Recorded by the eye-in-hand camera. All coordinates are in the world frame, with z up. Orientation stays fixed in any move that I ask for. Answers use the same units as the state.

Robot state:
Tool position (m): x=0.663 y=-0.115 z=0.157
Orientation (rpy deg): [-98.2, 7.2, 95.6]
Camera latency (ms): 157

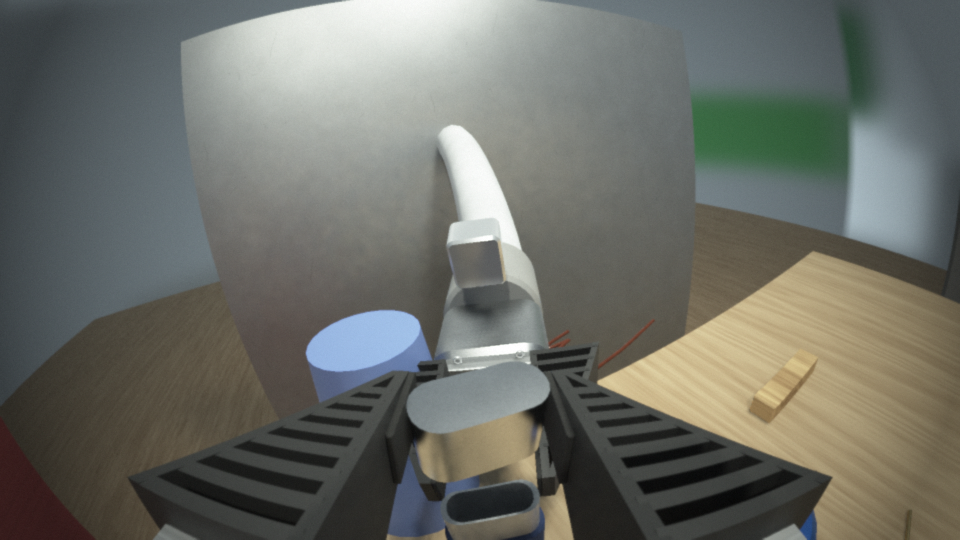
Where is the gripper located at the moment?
x=0.663 y=-0.115 z=0.157
